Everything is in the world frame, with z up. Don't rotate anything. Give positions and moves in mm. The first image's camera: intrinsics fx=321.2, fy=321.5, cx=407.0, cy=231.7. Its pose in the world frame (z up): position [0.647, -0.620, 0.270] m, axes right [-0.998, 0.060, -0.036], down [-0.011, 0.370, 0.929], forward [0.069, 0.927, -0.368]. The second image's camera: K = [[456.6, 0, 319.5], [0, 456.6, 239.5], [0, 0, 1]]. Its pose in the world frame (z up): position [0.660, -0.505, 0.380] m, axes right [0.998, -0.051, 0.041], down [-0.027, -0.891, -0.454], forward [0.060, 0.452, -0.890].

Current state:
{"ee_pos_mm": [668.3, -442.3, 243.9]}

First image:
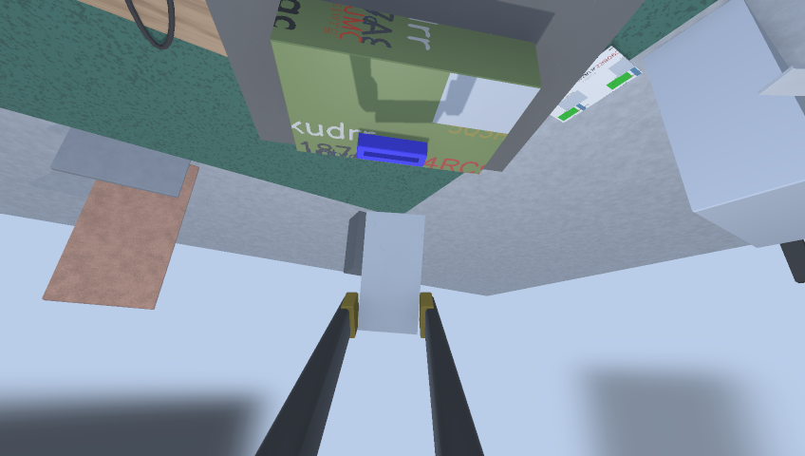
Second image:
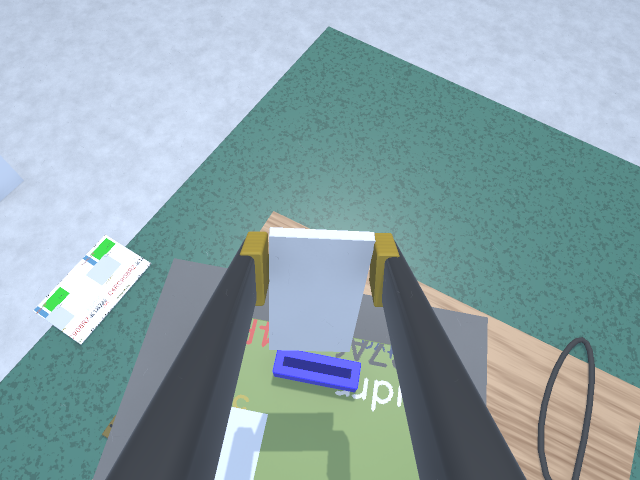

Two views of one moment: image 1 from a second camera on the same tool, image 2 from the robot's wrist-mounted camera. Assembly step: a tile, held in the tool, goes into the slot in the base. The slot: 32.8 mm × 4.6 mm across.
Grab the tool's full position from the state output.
[668.3, -442.3, 243.9]
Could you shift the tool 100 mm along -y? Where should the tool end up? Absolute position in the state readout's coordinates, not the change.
[668.3, -542.3, 243.9]
